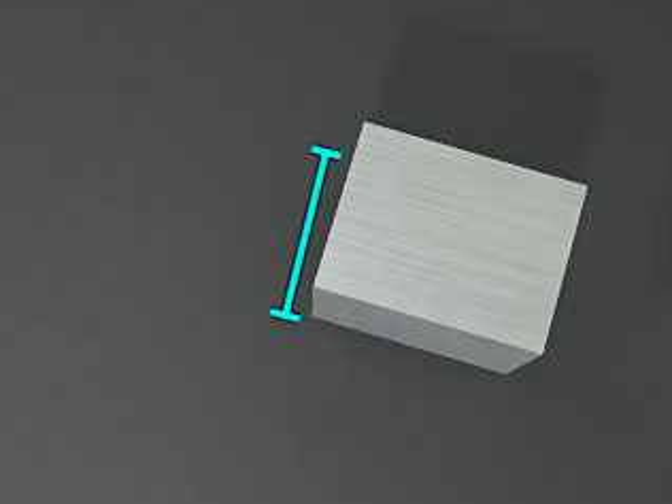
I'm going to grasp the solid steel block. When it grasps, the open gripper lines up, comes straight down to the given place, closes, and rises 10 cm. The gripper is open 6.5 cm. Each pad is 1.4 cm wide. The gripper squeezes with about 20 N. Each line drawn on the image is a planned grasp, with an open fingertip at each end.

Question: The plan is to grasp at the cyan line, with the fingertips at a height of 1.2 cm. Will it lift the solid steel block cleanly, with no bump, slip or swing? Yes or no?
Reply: No
